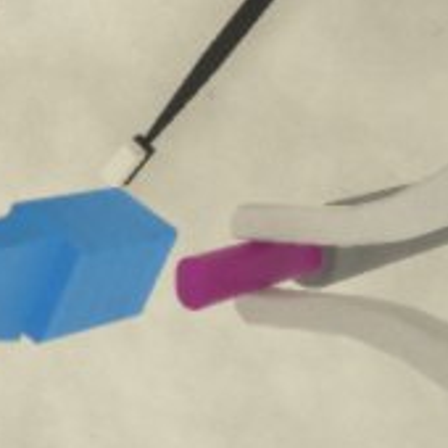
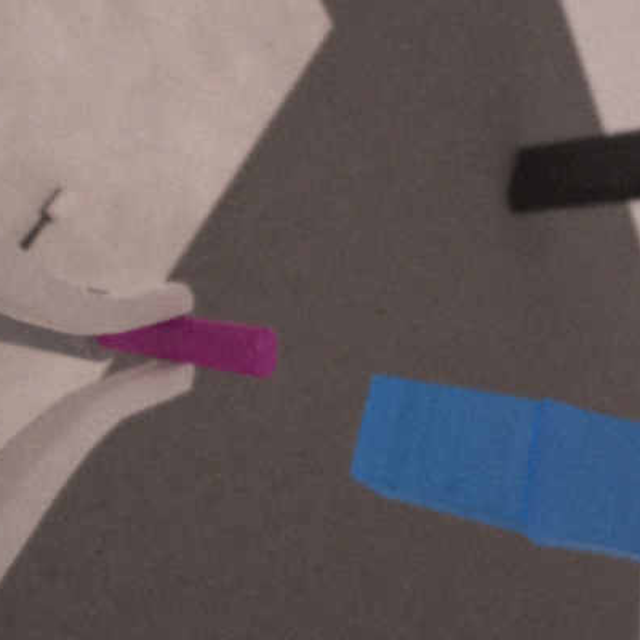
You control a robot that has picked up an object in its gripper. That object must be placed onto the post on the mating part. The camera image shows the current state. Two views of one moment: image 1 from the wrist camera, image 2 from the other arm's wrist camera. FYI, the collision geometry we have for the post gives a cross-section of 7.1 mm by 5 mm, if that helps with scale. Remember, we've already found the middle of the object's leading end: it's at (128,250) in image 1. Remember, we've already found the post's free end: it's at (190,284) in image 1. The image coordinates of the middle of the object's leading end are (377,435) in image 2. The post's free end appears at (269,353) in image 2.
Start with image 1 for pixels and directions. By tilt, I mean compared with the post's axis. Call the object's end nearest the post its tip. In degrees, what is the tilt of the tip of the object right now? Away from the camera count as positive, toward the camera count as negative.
-1.8°

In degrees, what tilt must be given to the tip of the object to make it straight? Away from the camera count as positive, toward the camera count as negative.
+1.8°

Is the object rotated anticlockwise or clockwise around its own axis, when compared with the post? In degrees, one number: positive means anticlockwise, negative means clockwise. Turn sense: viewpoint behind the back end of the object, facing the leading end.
-28.2

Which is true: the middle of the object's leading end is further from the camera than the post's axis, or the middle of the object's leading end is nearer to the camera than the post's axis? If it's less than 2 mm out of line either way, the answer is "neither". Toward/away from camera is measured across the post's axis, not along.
nearer

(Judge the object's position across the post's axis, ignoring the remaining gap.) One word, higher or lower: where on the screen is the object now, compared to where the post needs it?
higher
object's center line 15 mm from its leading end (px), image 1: (49,267)
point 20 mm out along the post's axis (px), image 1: (103,309)
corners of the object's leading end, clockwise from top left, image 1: (116,183), (181,231), (140,317), (79,268)
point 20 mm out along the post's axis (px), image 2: (399,374)
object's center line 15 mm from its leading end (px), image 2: (502,461)
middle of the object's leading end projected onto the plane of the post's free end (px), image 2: (257,408)
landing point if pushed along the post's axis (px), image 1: (207,231)

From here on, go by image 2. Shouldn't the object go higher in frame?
Yes
